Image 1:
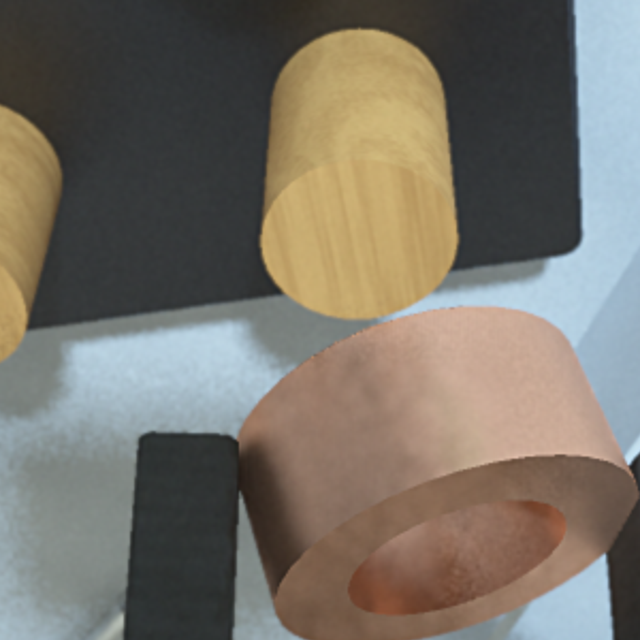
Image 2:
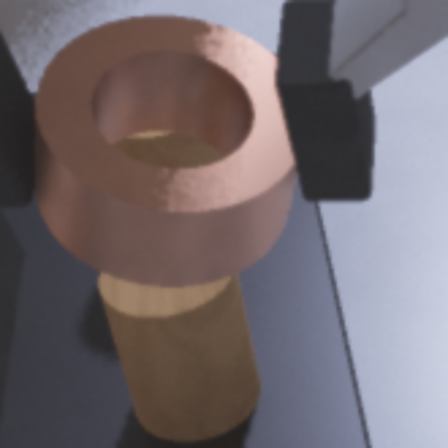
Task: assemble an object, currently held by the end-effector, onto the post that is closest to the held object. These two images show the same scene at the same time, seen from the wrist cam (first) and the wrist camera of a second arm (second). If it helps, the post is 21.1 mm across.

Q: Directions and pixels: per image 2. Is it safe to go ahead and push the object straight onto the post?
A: No. Tilt the object's back end 12° left and 17° away from the camera, pivoting on its leading end. Move the object 0.0027 m left and 0.0074 m away from the camera. Then slide it straight on.
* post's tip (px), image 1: [358, 243]
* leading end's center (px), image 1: [404, 419]
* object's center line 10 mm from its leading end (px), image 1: [435, 503]
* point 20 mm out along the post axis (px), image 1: [360, 369]
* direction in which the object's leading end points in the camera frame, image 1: [-0.26, -0.84, 0.48]
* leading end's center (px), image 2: [165, 187]
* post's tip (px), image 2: [167, 271]
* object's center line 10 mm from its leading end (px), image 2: [170, 140]
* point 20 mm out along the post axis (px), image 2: [140, 166]
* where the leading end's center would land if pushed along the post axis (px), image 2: [191, 296]
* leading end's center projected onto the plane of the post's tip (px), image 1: [398, 290]
